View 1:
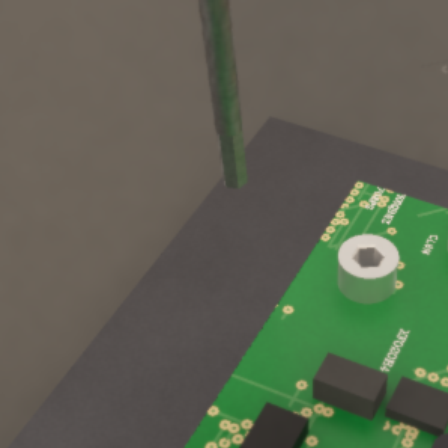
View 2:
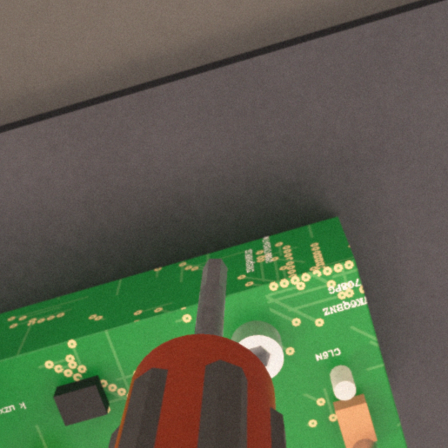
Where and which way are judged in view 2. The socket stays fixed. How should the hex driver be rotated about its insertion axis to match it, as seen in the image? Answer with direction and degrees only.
counterclockwise 16 degrees
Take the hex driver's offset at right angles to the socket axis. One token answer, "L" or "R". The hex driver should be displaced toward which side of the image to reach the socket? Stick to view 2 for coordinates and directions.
R
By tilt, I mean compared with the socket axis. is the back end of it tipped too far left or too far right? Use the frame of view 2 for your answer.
left
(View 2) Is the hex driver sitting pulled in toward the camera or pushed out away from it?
Pulled in toward the camera, 20 mm.
